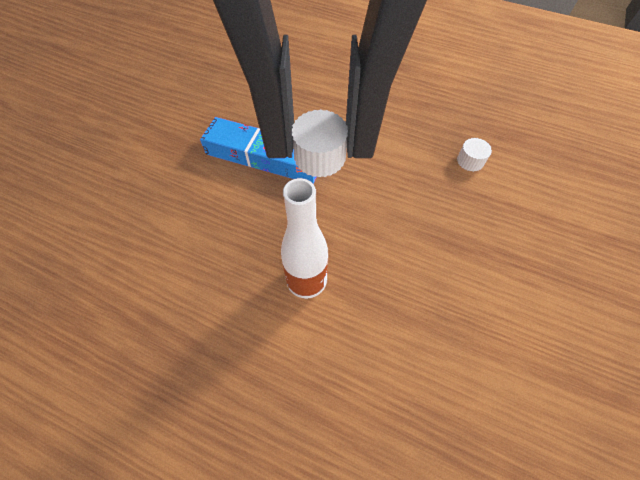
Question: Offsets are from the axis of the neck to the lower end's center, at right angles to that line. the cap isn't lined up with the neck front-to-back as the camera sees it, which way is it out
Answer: back, away from the camera
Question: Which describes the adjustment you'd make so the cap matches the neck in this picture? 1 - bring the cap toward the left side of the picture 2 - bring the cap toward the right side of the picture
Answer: 1
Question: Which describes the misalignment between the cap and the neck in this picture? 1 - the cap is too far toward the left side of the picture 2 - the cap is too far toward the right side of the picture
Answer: 2
